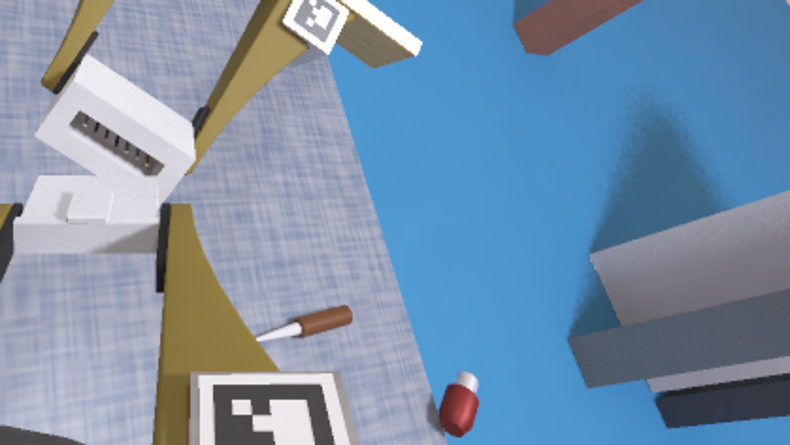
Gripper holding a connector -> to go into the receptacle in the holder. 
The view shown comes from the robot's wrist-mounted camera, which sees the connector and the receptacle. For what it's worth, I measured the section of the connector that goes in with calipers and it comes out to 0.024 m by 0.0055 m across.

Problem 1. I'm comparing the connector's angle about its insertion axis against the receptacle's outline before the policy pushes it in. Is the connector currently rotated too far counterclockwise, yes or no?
Yes.
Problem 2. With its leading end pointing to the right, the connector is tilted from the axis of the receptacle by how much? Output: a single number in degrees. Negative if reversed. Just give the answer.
1
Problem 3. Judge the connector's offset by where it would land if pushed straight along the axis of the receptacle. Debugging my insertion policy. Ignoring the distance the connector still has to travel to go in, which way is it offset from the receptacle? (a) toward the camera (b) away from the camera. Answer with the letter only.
a
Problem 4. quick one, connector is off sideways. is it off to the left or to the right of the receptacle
to the left
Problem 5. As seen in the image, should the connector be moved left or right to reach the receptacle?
Right
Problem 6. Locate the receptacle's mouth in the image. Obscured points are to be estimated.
[115, 147]
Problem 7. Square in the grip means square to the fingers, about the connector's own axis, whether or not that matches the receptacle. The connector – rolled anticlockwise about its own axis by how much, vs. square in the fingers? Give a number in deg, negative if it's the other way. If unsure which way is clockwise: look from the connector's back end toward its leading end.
-1
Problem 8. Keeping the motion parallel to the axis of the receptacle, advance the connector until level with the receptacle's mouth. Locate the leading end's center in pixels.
[109, 141]
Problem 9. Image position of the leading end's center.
[99, 187]
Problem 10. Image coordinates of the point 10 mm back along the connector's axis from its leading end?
[93, 213]
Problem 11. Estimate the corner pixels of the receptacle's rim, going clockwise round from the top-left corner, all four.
[79, 109], [165, 165], [150, 184], [64, 130]
